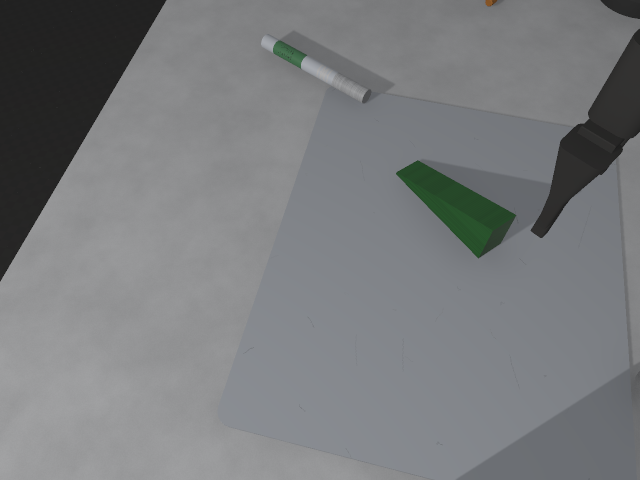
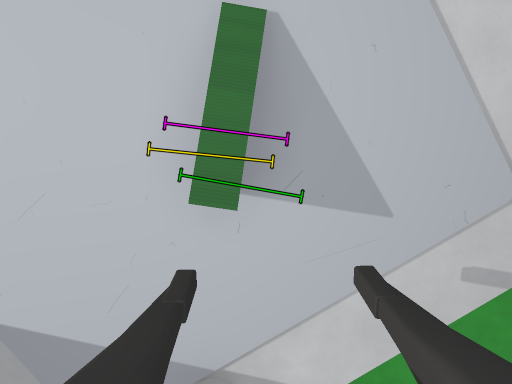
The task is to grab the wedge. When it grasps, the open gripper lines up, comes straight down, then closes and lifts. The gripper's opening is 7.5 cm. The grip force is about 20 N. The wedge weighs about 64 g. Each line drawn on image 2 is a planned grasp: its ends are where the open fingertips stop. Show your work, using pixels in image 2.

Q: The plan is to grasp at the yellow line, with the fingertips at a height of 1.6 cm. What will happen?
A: Open fingertips: [148, 148] and [272, 161]
Way in: clear.
The fingers overlap it by 2.1 cm from their tips.
Width at the pads: 2.7 cm
Once gripped, the pads press on it about 5° from head-on.
Weight: about 64 g
Center of mass: [226, 131], 1.6 cm horizontally from the middle of where it's gripped
The pads can hold that.
Answer: It's held firmly, and lifts cleanly.
